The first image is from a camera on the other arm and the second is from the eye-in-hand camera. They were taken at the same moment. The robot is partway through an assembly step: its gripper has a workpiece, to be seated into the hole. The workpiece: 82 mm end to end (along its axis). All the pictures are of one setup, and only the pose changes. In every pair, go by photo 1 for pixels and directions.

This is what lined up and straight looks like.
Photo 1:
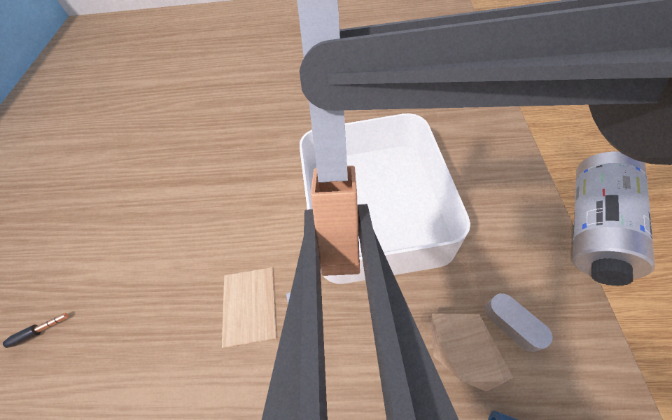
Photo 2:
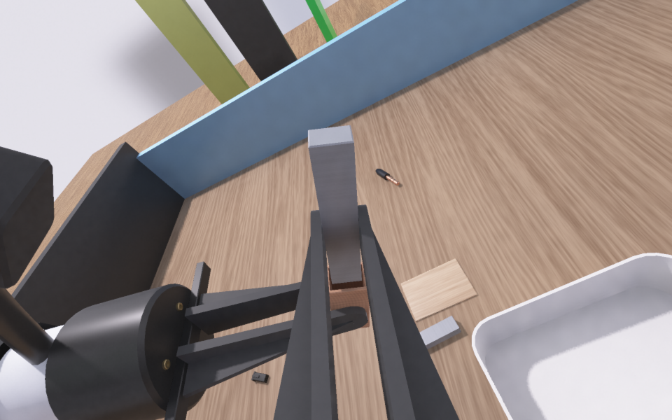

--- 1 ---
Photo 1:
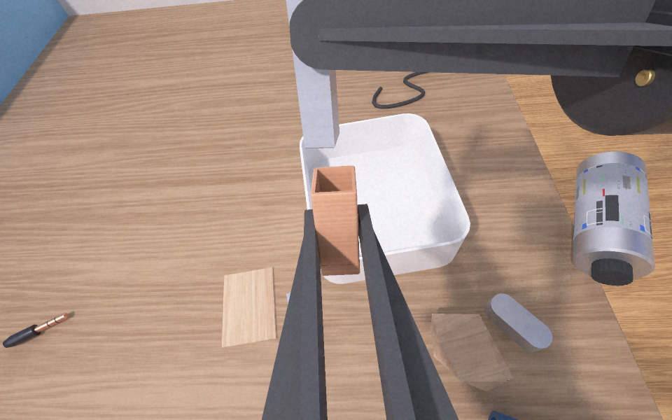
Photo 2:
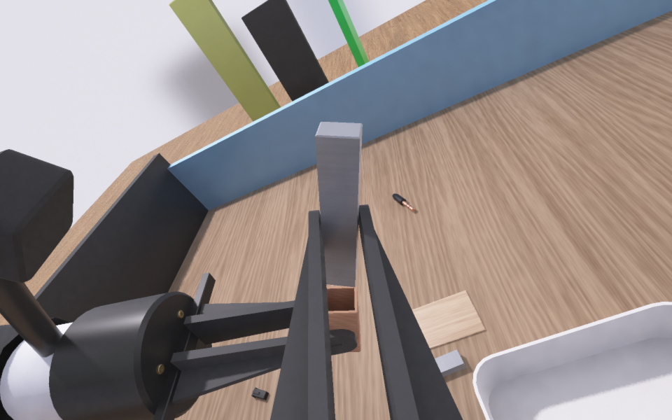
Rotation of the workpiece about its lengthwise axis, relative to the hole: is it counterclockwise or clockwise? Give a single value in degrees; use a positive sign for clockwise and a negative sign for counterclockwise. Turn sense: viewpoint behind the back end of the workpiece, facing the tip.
6

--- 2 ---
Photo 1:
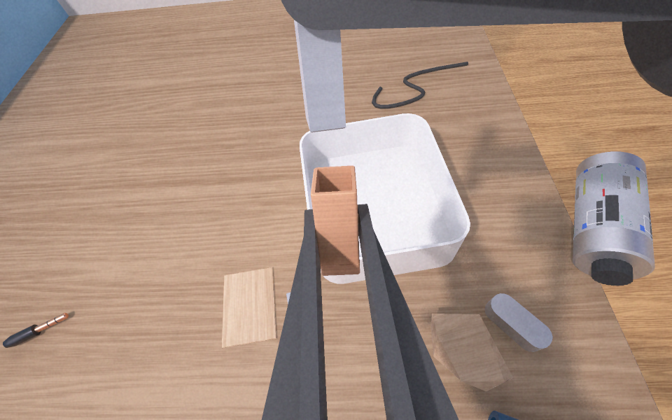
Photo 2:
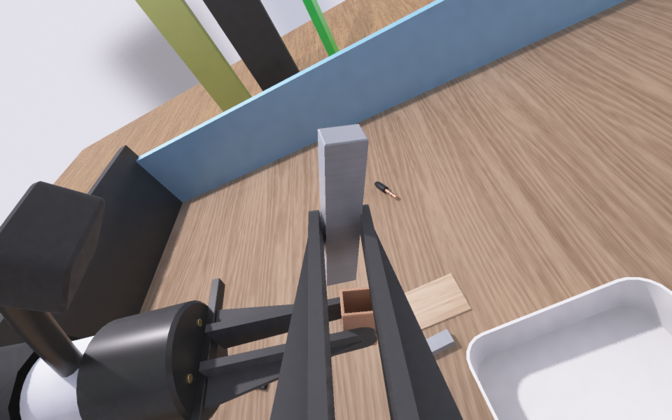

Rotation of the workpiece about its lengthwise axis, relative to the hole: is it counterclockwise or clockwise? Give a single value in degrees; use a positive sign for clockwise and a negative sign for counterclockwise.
-10

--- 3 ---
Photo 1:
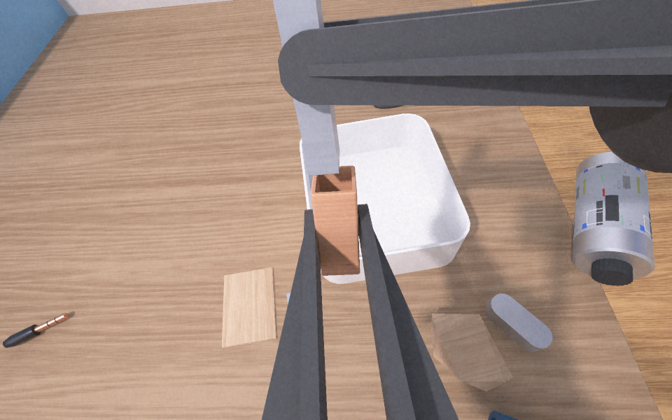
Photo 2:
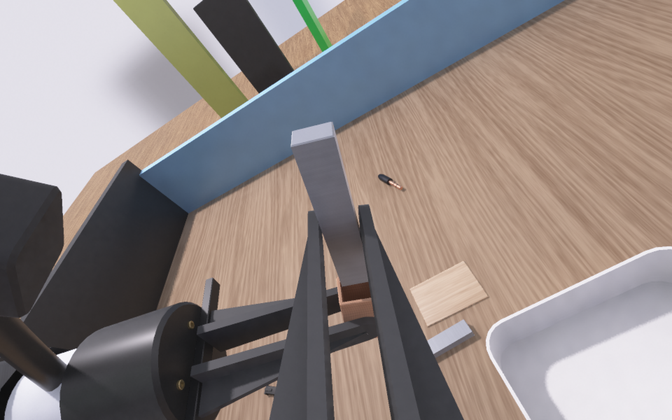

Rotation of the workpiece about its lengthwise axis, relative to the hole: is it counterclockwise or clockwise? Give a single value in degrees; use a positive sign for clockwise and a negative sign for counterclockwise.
2
